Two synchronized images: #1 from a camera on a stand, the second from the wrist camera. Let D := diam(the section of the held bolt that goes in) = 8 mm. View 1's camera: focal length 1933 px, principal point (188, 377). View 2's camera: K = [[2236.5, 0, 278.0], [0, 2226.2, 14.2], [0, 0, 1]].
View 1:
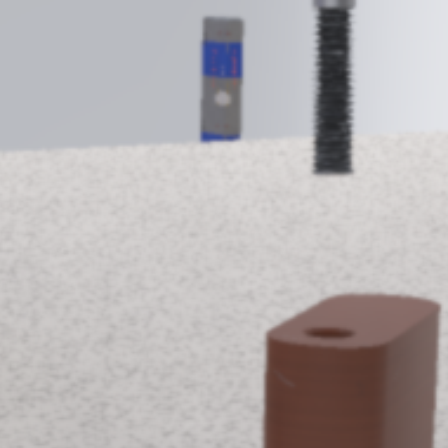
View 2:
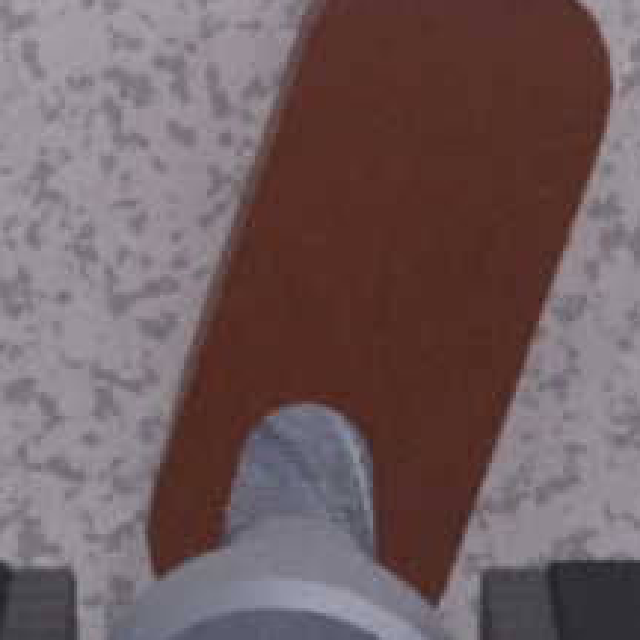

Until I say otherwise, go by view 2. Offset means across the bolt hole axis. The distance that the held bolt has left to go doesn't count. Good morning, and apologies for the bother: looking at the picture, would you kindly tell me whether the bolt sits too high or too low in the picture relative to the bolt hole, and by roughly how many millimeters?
Too high, by 9.2 mm

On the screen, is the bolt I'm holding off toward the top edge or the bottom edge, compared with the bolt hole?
top

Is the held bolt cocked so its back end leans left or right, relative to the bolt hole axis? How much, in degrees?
2° left

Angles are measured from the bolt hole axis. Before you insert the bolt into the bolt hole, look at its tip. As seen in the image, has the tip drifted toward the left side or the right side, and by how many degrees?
The right side, 2 degrees
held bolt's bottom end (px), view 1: (332, 173)
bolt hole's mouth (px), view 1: (328, 332)
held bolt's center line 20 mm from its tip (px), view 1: (333, 60)
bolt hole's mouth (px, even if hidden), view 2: (301, 507)
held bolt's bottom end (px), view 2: (305, 467)
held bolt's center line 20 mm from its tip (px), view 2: (297, 549)
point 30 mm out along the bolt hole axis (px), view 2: (304, 634)
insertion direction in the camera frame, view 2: [0.00, -0.03, 1.00]
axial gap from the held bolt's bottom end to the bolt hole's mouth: 27.1 mm
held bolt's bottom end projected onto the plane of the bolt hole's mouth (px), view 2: (301, 380)
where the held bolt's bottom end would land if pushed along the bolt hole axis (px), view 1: (327, 322)
